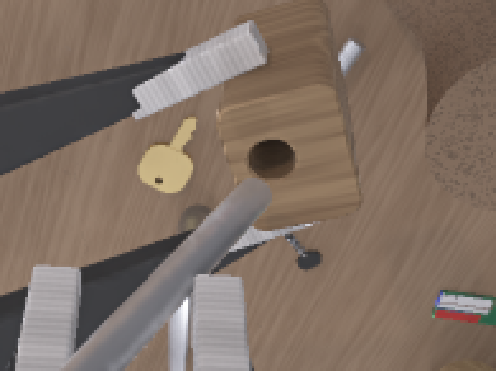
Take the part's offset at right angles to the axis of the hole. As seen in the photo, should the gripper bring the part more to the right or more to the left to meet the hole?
It should bring it more to the right.
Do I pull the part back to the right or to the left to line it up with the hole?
right
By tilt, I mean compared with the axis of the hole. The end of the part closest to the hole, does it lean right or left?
It leans right.
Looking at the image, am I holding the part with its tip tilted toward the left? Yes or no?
No
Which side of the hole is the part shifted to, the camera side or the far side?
The far side, 3.1 mm.
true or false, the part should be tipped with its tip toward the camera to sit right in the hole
true
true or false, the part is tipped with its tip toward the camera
false
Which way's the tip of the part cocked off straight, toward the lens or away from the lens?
Away
